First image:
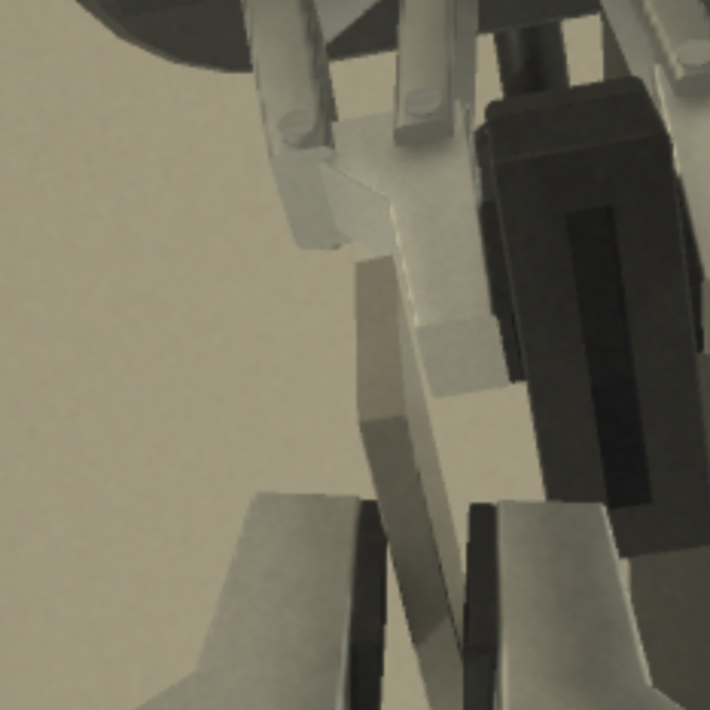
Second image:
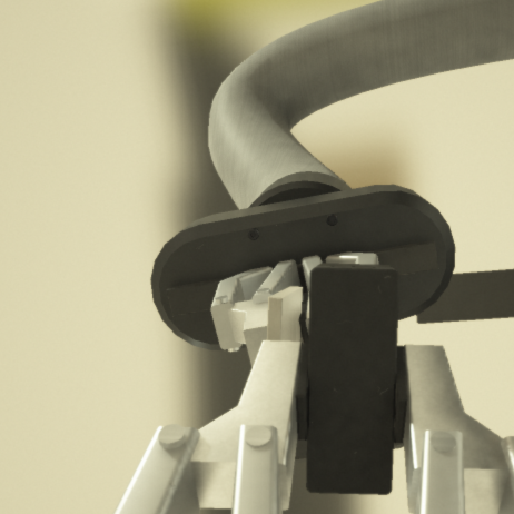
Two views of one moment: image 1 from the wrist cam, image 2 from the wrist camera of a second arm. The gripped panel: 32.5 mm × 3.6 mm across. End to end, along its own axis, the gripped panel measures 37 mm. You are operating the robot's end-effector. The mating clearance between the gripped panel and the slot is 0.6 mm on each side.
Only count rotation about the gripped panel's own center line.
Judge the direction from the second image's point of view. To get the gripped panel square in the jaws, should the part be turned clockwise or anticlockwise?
Anticlockwise

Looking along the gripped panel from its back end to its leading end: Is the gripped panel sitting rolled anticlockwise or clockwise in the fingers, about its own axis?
Anticlockwise

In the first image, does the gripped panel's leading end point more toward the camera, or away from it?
Away
